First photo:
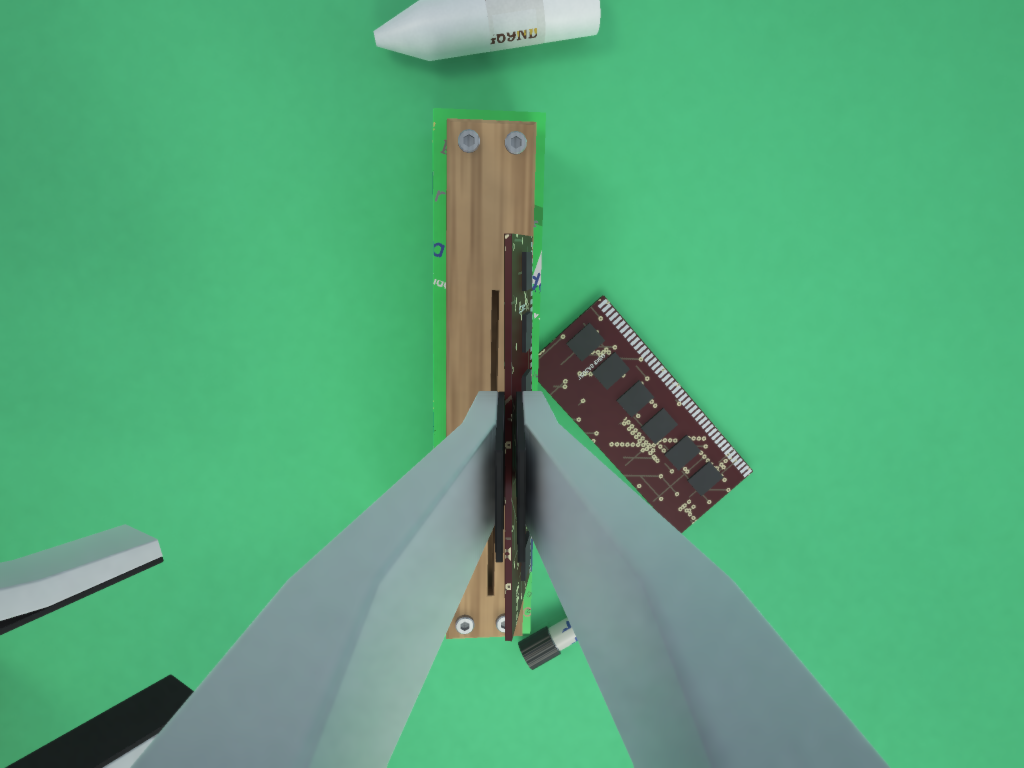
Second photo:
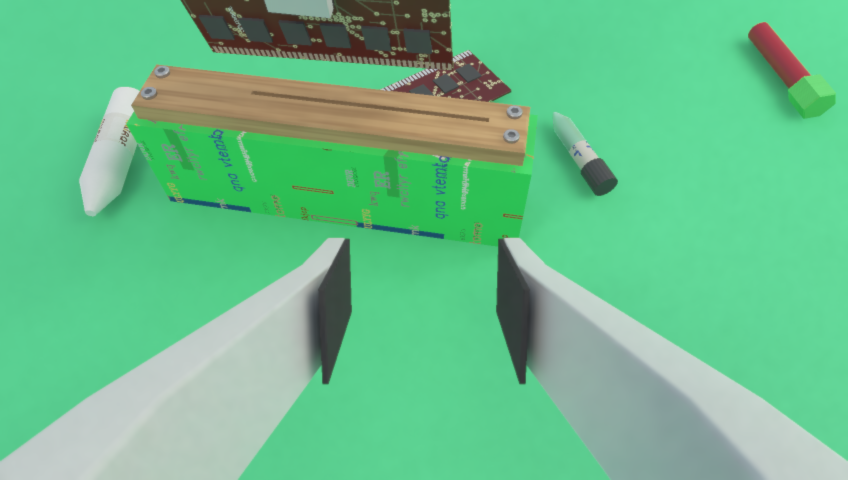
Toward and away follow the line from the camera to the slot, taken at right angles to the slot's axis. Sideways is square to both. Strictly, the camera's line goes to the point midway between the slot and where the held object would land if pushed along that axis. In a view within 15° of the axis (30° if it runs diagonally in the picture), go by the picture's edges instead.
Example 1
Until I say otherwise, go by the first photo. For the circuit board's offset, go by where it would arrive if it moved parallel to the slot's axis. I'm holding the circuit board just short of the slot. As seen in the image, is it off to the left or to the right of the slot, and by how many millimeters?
To the right, 13.0 mm

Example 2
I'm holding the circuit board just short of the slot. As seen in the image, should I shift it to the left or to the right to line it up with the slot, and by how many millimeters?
To the left, 13.0 mm

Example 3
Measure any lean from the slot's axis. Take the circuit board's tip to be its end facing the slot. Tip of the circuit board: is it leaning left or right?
Right.

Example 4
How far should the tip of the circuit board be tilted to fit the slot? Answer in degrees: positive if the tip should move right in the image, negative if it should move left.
-13°

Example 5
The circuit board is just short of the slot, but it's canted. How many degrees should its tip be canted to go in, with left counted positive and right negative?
+13°

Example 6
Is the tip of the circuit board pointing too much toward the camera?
No

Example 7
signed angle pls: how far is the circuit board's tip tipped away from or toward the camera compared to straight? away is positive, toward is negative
+7°

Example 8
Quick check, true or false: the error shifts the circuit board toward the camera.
True
